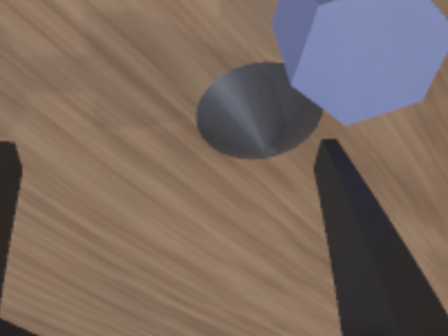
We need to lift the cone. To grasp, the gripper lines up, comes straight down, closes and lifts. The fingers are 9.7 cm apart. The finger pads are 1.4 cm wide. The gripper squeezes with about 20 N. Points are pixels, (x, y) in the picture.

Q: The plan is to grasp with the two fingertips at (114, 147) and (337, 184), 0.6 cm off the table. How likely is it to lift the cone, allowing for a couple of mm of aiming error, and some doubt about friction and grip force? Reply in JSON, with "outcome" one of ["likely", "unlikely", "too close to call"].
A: {"outcome": "unlikely"}
